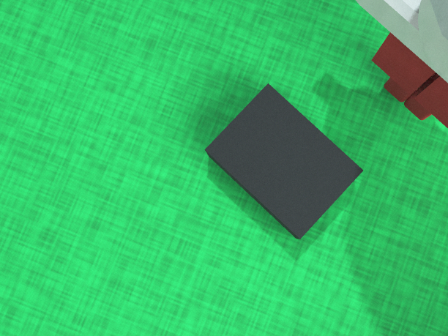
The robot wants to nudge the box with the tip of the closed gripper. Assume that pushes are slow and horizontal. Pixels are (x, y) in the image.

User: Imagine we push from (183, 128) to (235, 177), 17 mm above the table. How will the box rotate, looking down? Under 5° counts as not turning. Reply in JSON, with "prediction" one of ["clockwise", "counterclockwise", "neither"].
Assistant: {"prediction": "counterclockwise"}
